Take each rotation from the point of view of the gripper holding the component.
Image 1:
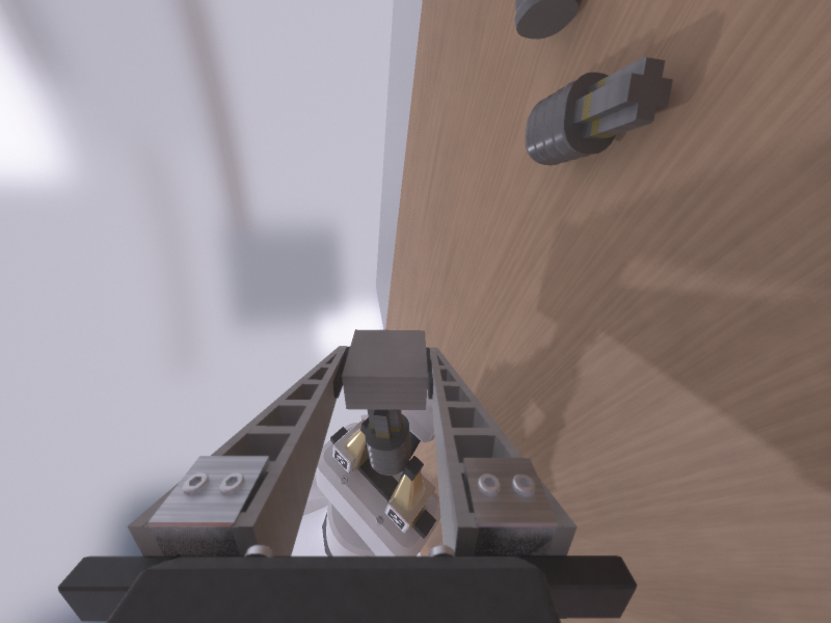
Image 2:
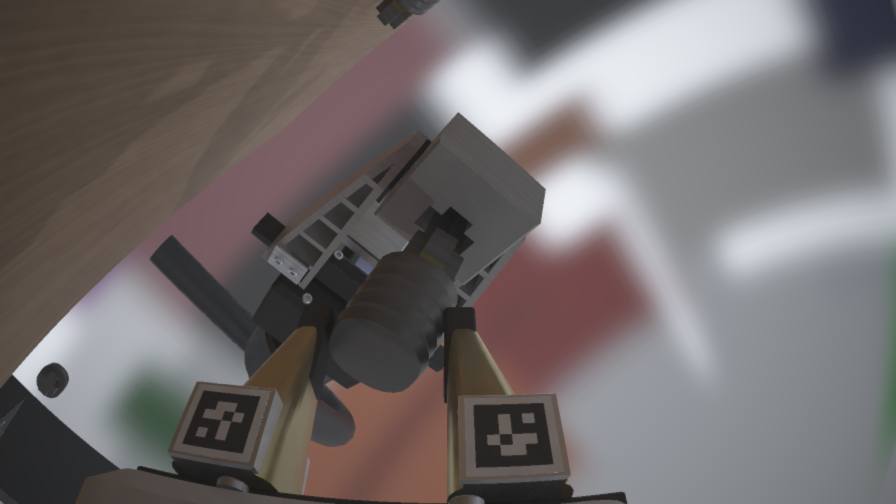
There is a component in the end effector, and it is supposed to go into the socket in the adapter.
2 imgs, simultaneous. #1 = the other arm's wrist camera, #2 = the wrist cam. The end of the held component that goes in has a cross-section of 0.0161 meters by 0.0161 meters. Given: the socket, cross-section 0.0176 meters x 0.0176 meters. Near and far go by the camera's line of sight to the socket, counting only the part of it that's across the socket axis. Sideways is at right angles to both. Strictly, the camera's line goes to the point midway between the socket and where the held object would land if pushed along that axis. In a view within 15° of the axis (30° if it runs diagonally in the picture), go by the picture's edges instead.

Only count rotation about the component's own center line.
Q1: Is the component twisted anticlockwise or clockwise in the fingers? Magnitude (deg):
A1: 28° clockwise
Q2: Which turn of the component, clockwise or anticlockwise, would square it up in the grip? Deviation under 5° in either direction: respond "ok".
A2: anticlockwise
